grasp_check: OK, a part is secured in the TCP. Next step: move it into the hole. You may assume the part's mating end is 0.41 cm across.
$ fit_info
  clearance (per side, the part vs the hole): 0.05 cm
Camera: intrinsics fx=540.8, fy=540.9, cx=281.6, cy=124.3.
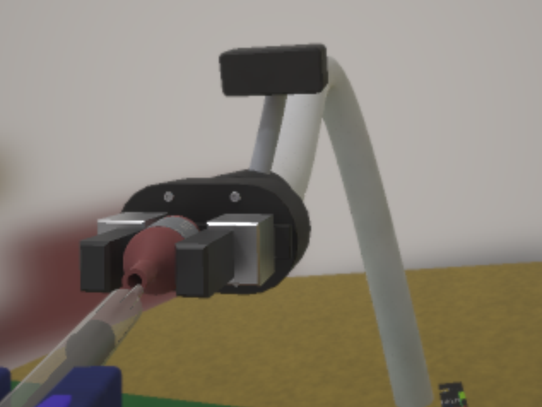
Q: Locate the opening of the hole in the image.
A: (134, 281)
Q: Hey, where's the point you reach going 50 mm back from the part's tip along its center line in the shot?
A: (73, 364)
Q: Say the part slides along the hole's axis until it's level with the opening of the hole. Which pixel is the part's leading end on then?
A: (148, 281)
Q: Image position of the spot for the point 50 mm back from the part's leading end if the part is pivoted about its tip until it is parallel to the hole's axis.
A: (74, 353)
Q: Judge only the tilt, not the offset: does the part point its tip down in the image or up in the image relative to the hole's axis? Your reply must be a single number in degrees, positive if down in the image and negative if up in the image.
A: -3
